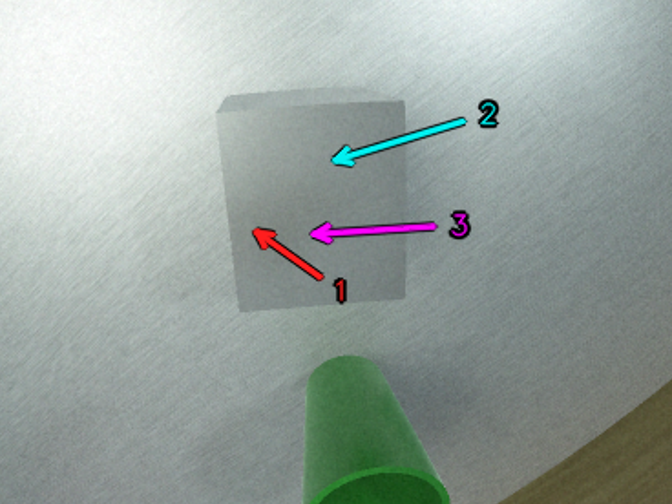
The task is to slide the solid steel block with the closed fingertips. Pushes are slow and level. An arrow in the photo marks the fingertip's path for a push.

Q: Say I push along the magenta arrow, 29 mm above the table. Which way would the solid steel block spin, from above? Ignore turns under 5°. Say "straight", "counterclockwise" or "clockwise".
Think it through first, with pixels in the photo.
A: The push goes from (433, 226) to (314, 234).
In the photo, it goes mostly left.
The center of mass is at (306, 182). Projected to the push's height, it's at (304, 176).
The push's line passes below the center of mass.
Pushing left, below the center of mass, turns it clockwise.
Answer: clockwise
